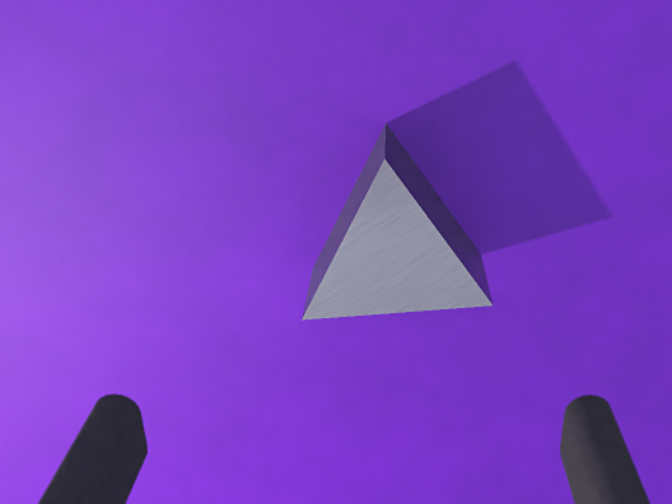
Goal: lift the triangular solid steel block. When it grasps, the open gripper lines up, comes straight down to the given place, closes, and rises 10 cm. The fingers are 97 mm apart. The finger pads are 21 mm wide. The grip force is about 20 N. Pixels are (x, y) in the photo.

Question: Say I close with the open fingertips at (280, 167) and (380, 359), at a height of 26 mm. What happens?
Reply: It slips out of the fingers as they lift.
